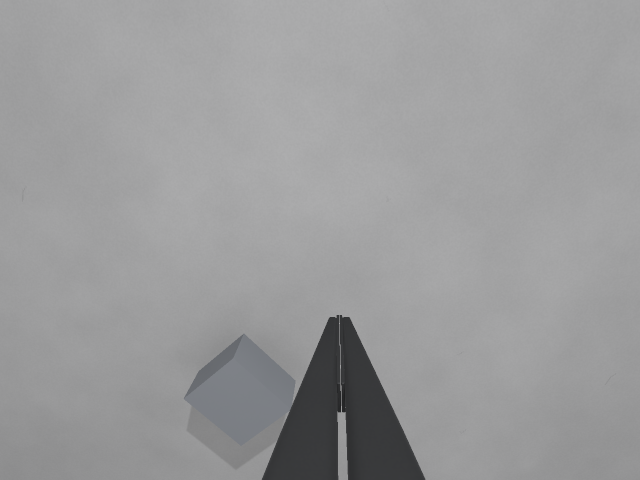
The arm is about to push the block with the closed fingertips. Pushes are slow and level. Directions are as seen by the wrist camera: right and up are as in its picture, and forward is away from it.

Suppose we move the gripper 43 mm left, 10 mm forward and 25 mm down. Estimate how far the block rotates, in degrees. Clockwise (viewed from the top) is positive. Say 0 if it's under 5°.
-24

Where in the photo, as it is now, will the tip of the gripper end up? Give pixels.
(235, 382)

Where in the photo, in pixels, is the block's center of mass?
(242, 389)
